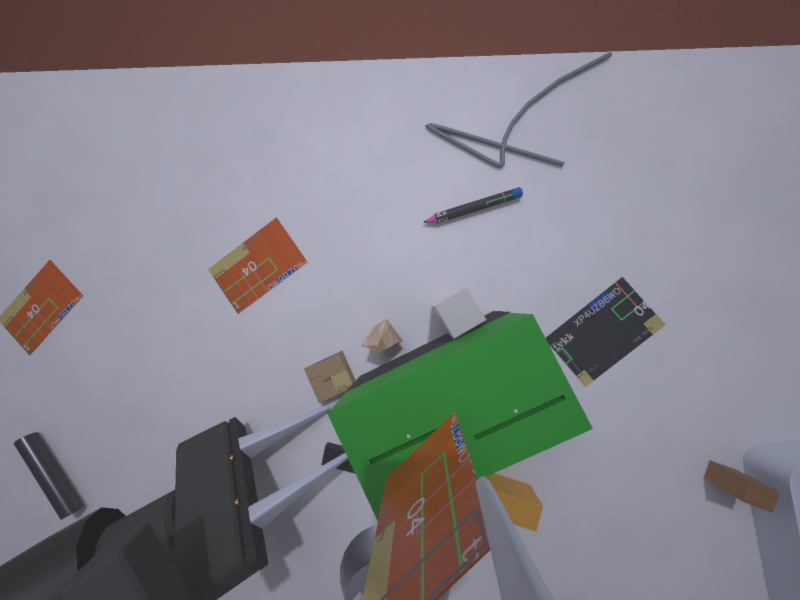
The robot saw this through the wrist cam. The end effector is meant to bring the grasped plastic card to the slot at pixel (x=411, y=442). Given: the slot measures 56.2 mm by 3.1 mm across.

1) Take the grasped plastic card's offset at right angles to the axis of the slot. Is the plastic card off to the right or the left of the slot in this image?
The right
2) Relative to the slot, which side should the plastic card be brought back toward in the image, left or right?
Left
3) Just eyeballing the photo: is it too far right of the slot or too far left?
It's too far right.
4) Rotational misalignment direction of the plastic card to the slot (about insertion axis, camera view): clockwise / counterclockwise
counterclockwise
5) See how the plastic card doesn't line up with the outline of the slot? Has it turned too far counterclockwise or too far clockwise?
counterclockwise
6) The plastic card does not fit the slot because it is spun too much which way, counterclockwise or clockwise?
counterclockwise
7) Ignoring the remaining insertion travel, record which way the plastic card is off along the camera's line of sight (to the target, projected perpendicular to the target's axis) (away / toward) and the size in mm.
Toward, 2.8 mm
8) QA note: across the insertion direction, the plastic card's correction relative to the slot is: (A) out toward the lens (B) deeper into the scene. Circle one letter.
B
